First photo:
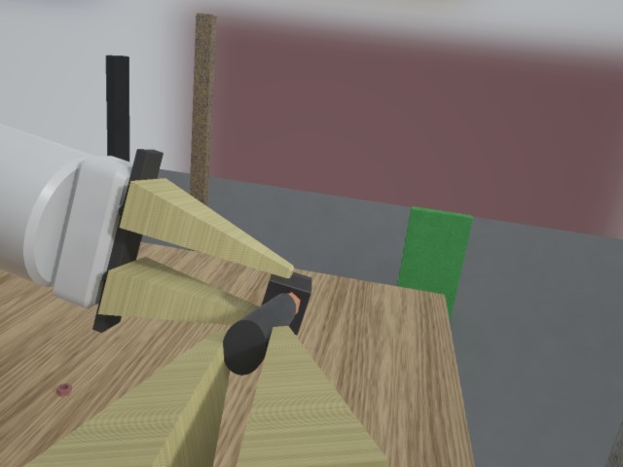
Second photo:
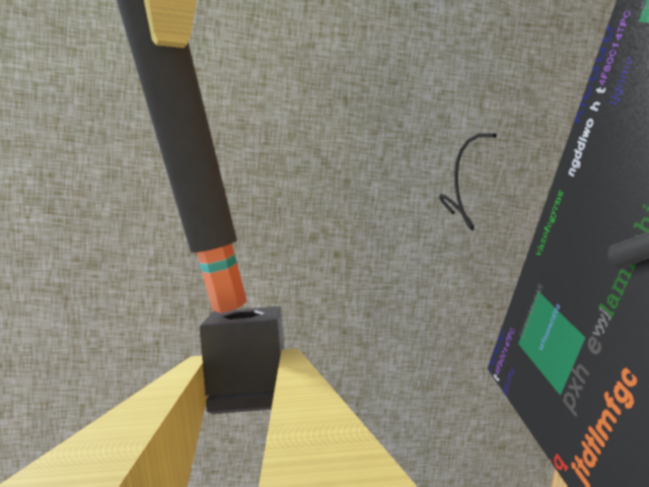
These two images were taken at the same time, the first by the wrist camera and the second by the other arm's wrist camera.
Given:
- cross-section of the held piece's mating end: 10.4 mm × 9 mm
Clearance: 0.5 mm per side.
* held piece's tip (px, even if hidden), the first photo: (289, 303)
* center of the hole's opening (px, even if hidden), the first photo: (283, 308)
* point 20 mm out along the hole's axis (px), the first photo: (280, 324)
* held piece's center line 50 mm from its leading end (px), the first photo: (268, 323)
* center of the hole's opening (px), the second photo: (242, 314)
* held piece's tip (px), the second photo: (230, 306)
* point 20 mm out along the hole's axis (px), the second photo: (237, 246)
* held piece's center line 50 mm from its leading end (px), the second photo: (184, 138)
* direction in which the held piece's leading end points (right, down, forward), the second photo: [0.22, 0.95, 0.21]
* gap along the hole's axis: 2.4 mm
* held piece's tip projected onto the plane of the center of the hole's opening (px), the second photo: (230, 314)
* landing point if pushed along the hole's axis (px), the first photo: (289, 301)
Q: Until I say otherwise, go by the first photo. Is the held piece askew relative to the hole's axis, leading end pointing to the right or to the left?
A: right
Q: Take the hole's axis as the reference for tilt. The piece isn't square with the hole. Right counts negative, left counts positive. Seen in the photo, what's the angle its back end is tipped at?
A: 7°
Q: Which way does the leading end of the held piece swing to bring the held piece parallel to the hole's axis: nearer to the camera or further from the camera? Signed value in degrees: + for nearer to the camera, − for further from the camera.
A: 10
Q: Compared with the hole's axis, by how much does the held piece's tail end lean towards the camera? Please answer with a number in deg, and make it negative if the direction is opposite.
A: 10
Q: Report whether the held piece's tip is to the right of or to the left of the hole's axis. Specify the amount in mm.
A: right, 2.2 mm
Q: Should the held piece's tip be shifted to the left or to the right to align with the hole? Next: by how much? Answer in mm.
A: left, 2.2 mm
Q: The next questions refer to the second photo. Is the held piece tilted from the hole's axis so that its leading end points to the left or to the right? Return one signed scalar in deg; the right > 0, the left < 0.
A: 10
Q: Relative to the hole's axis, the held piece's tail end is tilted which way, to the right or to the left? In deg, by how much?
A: left, 10 degrees
